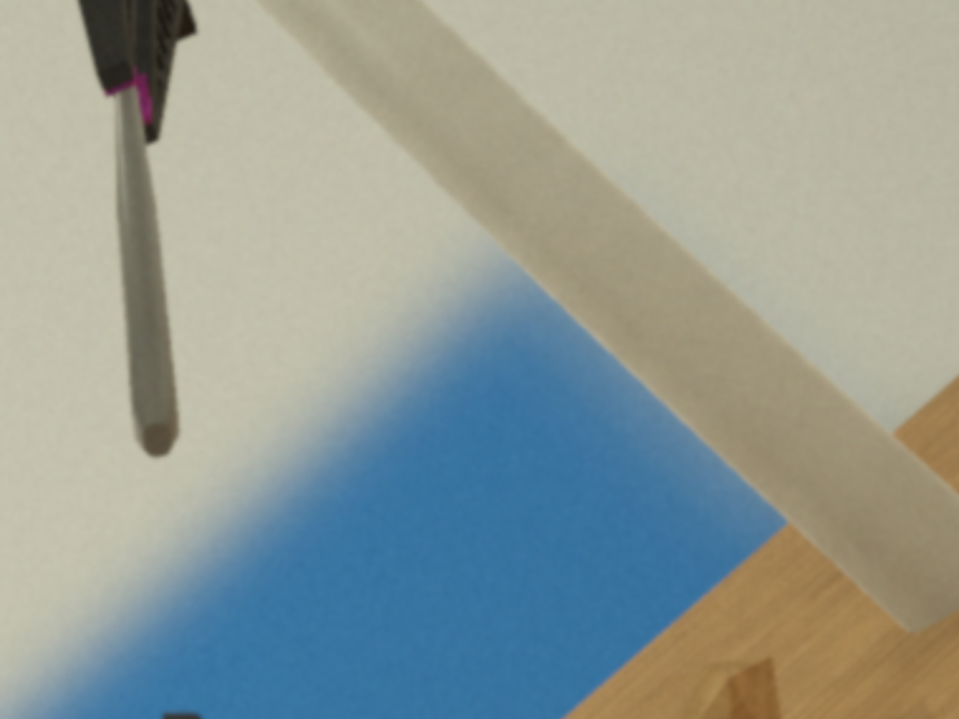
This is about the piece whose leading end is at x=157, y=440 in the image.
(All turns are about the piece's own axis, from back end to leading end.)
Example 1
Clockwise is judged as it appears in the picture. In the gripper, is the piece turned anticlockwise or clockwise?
Clockwise
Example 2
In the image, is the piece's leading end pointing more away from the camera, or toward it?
Toward
